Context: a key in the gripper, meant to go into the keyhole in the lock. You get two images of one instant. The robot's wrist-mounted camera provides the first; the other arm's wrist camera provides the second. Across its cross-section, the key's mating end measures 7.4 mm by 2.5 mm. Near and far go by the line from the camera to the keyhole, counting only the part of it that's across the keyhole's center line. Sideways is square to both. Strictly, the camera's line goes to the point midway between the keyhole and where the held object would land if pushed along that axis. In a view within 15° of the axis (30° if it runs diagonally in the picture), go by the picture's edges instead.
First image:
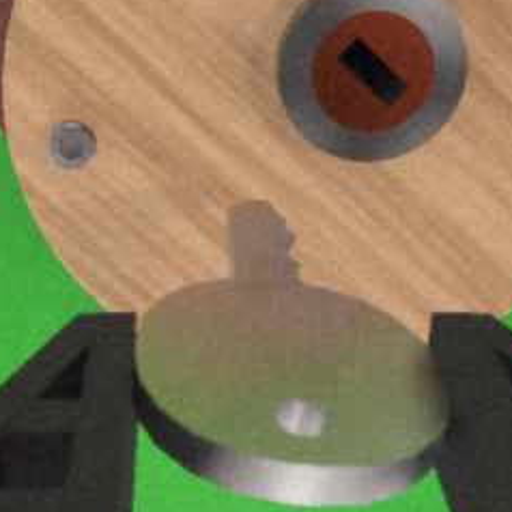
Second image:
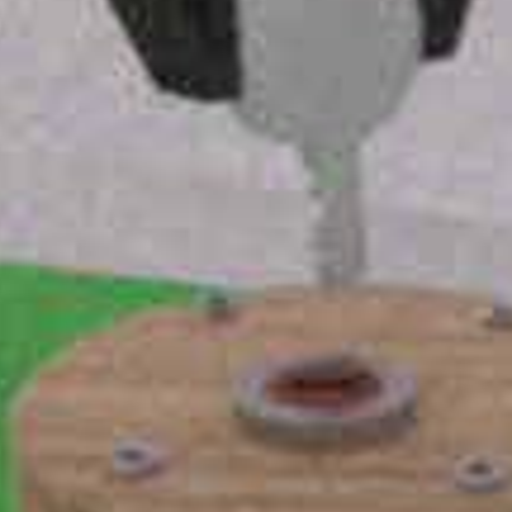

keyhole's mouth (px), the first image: (372, 72)
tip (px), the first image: (258, 210)
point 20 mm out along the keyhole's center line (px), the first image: (414, 122)
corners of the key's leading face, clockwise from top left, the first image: (250, 199), (269, 201), (266, 221), (246, 218)
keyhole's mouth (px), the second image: (323, 385)
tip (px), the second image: (337, 297)
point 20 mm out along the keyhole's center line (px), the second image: (320, 213)
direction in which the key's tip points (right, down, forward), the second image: [0.05, 0.96, 0.29]
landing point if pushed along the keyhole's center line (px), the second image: (337, 321)
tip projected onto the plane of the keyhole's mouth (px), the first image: (256, 200)
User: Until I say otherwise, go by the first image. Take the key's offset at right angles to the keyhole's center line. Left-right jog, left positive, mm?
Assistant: -17.3 mm
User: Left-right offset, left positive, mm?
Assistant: 17.3 mm
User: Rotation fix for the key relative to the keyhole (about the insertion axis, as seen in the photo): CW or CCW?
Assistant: CW
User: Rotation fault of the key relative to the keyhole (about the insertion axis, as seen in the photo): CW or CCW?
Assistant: CCW
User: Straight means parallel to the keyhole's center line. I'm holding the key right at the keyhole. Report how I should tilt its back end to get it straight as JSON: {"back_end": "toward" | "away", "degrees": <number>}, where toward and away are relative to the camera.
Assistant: {"back_end": "toward", "degrees": 4.4}
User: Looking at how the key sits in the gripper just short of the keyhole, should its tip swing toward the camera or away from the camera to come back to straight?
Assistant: Its tip should swing 4.4° away from the camera.
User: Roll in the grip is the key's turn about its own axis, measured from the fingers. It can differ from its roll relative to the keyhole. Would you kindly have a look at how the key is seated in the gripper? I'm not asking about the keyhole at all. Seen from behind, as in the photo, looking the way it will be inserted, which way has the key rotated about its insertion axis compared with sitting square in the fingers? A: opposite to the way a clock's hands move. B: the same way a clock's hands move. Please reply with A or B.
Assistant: B
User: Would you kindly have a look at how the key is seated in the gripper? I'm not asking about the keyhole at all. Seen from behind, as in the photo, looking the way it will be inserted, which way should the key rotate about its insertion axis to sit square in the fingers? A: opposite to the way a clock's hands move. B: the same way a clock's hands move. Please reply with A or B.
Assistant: A
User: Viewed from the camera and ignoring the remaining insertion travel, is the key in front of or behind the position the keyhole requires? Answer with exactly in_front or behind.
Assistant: behind
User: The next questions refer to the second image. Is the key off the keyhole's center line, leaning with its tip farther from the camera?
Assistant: no
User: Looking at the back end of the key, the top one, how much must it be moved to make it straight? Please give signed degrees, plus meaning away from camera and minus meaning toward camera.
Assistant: -3.4°
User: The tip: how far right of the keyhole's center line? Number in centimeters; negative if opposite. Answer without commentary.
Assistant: 0.17
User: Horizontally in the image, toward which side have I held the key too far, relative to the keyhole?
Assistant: The right.
